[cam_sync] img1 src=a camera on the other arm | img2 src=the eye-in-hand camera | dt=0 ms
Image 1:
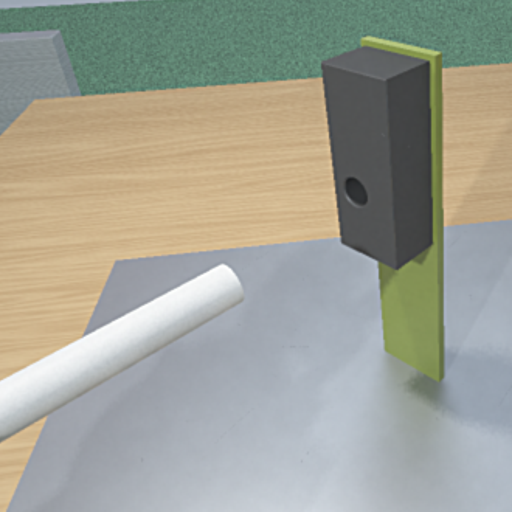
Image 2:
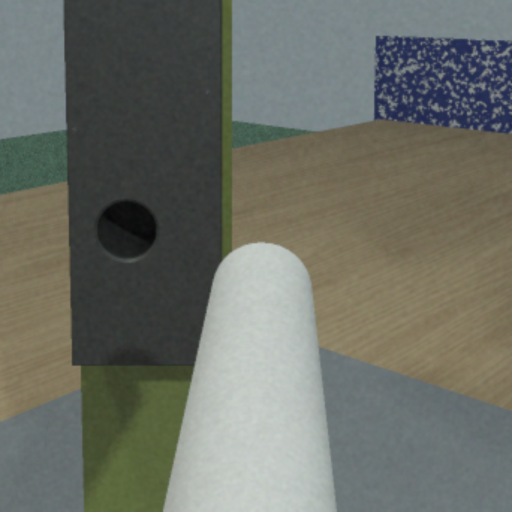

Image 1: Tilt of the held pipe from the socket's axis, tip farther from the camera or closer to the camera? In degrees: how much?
3° closer
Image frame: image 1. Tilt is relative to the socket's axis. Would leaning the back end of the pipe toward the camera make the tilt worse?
No
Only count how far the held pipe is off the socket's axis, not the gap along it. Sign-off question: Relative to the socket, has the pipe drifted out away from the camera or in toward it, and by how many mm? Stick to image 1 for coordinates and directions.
In toward the camera, 33.5 mm
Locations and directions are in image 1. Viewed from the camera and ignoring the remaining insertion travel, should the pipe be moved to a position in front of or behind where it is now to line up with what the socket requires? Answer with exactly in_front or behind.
behind
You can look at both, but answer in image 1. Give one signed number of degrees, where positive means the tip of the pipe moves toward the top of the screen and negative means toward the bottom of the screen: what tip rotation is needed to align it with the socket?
2
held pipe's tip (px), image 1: (231, 283)
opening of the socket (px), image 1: (355, 192)
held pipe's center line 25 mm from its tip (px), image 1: (164, 320)
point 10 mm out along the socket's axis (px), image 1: (340, 201)
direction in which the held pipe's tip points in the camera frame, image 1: [0.67, -0.42, 0.61]
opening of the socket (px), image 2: (126, 230)
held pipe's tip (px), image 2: (262, 290)
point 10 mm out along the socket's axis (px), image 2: (121, 242)
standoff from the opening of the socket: 90.4 mm
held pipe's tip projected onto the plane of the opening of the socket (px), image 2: (247, 168)
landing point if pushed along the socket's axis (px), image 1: (402, 181)
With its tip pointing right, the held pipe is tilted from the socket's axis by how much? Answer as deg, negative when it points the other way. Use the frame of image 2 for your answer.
3
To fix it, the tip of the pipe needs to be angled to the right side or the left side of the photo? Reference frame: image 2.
It needs to be angled to the left side.
